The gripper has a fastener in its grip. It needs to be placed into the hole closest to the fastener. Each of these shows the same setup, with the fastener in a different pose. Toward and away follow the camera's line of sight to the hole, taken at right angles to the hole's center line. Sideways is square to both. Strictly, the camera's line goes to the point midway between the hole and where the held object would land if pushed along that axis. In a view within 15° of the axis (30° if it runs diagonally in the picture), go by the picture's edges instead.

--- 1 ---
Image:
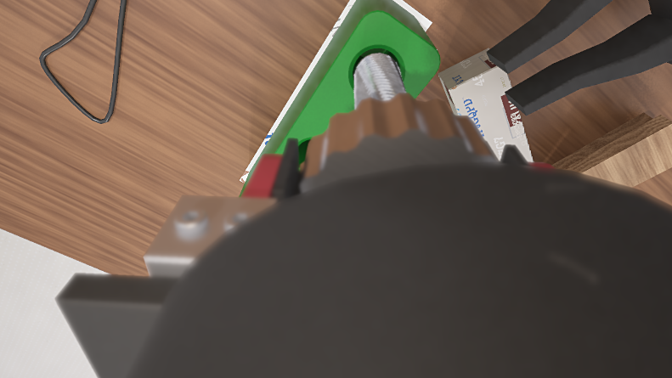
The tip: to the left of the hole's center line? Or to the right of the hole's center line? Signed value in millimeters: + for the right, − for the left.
0

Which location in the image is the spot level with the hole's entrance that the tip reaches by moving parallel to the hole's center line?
[376, 74]

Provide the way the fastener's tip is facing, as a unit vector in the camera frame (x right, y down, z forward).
[0.07, -0.56, 0.82]

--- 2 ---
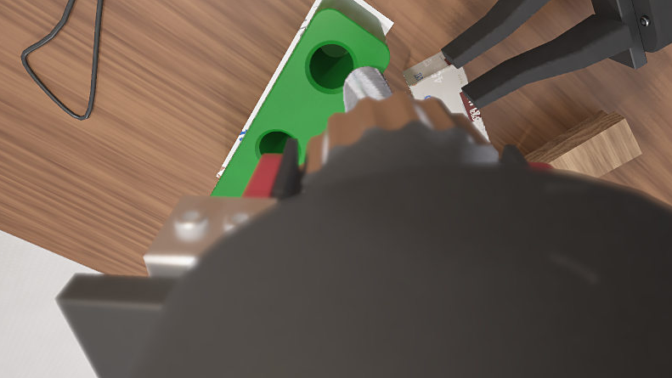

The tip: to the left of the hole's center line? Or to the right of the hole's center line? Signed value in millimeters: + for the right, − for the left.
16

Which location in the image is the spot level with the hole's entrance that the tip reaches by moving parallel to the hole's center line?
[364, 79]

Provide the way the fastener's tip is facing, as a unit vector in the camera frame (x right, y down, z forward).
[0.03, -0.51, 0.86]

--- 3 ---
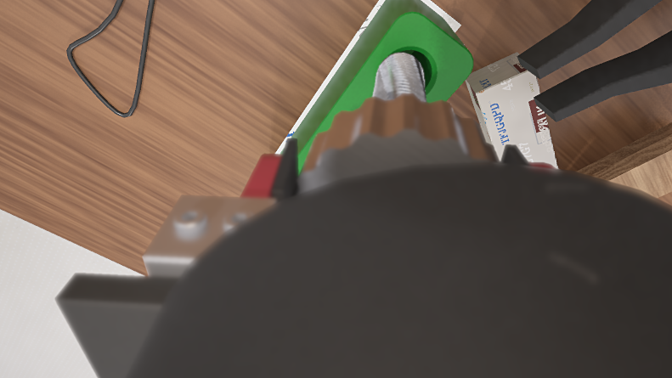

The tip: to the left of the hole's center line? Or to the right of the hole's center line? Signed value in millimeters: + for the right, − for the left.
-3

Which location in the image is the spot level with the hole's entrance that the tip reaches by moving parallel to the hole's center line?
[399, 74]

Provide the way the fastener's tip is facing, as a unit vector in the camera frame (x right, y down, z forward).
[0.17, -0.56, 0.81]

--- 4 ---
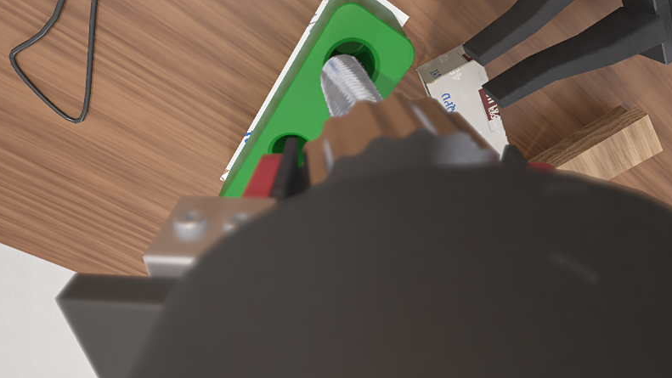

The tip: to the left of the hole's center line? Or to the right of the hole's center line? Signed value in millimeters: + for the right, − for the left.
-4

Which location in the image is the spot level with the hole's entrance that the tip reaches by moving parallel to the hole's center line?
[342, 75]

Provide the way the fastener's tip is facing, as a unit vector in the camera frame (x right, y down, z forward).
[-0.08, -0.55, 0.83]

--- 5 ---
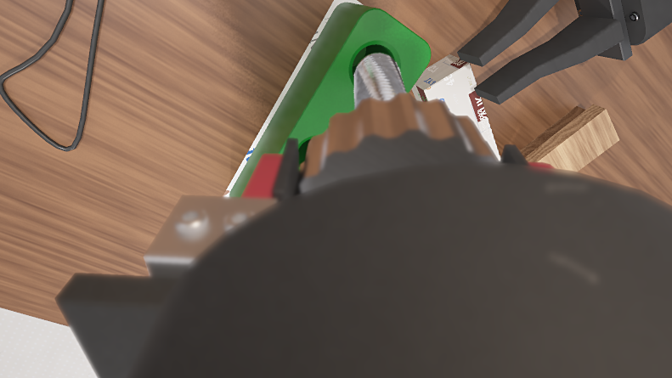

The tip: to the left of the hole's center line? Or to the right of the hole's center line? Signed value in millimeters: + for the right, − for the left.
-3

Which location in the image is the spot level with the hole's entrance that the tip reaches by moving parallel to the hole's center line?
[369, 68]

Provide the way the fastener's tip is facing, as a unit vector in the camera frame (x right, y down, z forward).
[0.07, -0.56, 0.82]

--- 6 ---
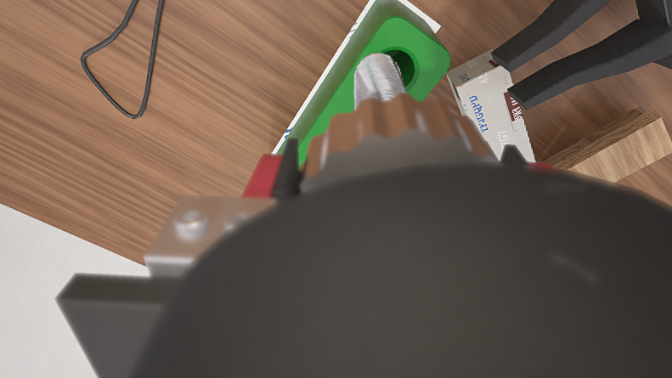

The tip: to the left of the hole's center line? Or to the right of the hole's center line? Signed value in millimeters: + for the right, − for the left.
-8

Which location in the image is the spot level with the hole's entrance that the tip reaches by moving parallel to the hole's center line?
[374, 59]

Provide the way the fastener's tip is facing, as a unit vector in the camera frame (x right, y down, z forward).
[0.07, -0.56, 0.82]

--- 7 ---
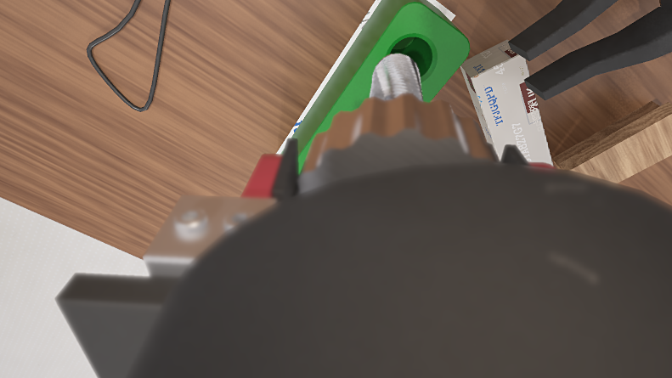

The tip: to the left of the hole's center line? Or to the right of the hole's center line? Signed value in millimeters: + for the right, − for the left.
-8

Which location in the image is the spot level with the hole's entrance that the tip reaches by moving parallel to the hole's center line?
[391, 60]

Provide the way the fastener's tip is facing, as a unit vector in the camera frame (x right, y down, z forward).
[0.16, -0.56, 0.82]

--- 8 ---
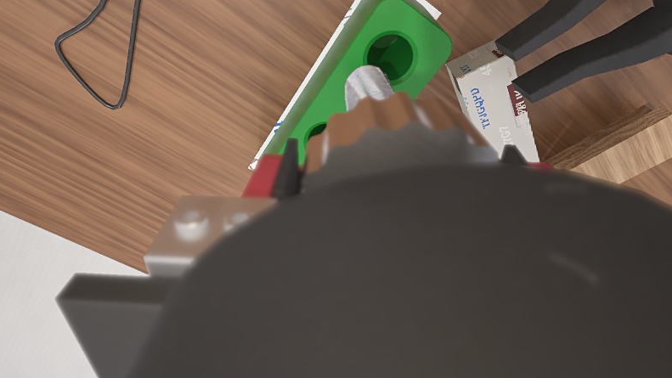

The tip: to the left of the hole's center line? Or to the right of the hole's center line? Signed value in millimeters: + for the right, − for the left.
-12

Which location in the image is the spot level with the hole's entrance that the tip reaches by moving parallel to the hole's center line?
[366, 78]

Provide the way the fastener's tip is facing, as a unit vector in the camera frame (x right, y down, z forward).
[0.03, -0.51, 0.86]
